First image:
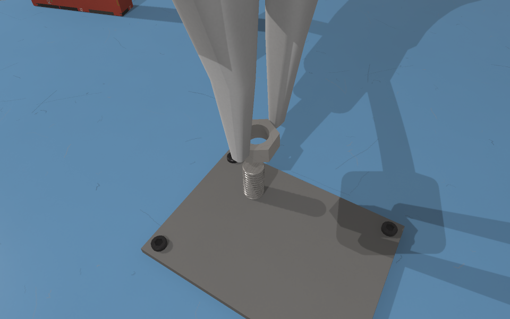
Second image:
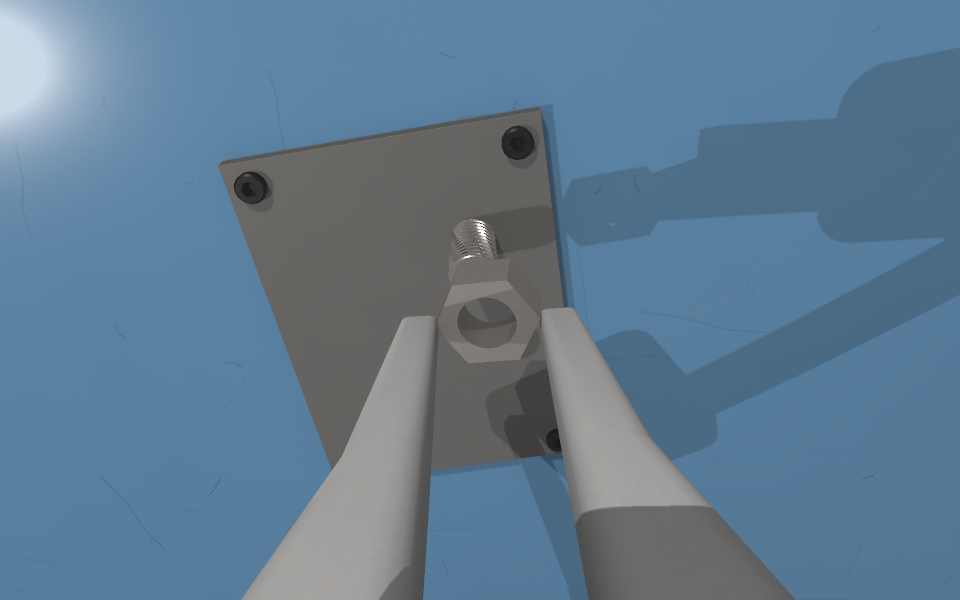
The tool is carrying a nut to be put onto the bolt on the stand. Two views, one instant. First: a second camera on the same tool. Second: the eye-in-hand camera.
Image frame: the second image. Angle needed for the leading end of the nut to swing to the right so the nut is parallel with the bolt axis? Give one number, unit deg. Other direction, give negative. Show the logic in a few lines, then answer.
Leading end at (491, 298)
10 mm back along its center line: (486, 328)
If it were straight, that would be at (493, 327)
The difference has a component of 7.3 px to the left
At about 5.88 px/mm, that's 7.3 / 5.88 = 1.2 mm
Its rear end leans asin(1.2 / 10) = 7° that way, so its leading end points to the right
So: -7
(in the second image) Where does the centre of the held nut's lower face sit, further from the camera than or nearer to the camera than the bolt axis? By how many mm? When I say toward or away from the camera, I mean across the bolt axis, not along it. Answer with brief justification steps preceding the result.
The second image: leading end at (491, 298), bolt at (473, 277)
The first image: leading end at (257, 147), bolt at (253, 165)
Let g be the gap along the axis, d the offset away from the second image's camera, and s the offset to the right in the second image
s ≈ 3.1 mm
In the second image it looks 3.9 mm out along the axis: 0.46 g + 0.89 d - 0.02 s = 3.9
In the first image it looks 7.7 mm out along the axis: 0.65 g - 0.47 d + 0.6 s = 7.7
Solving: g = 8.9 mm, d = -0.1 mm
So: nearer, 0.1 mm
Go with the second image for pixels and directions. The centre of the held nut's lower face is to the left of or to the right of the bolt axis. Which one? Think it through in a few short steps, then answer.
Leading end at (491, 298), bolt at (473, 277)
Gap along the axis ≈ 8.9 mm
Pushed straight on, it lands at (489, 276)
Its miss has a component of 16.1 px to the right
Scale that way ≈ 5.11 px/mm
Offset = 16.1 / 5.11 = 3.2 mm
So: right
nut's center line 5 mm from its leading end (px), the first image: (257, 139)
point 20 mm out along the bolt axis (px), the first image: (253, 132)
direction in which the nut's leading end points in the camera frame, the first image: [0.07, 0.59, 0.80]
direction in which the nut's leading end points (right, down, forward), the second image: [0.11, -0.49, 0.86]
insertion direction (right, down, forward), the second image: [-0.02, -0.49, 0.87]
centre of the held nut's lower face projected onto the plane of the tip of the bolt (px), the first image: (257, 161)
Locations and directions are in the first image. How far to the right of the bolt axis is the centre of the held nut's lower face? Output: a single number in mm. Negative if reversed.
1.8
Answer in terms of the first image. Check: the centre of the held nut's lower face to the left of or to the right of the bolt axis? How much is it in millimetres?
right, 1.8 mm
